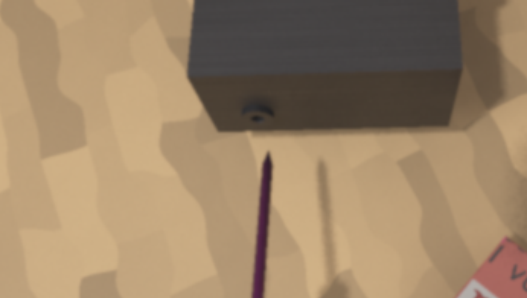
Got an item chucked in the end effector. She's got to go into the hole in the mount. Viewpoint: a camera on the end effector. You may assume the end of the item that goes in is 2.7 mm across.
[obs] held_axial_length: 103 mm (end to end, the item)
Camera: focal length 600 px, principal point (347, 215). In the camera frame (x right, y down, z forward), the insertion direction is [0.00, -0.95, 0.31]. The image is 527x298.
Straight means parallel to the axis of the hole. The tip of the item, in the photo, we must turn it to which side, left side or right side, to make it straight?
left
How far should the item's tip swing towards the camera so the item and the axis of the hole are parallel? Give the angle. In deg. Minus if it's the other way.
11.0
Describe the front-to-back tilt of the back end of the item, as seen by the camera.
Leaning toward the camera
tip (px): (268, 150)
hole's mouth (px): (257, 119)
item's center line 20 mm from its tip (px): (263, 224)
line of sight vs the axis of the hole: 62.8 deg
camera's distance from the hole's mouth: 14.9 cm
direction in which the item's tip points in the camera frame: [0.00, -0.87, 0.49]
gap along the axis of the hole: 8.5 mm
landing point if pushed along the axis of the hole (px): (269, 118)
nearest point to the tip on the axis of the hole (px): (255, 151)
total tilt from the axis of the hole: 11.1 deg
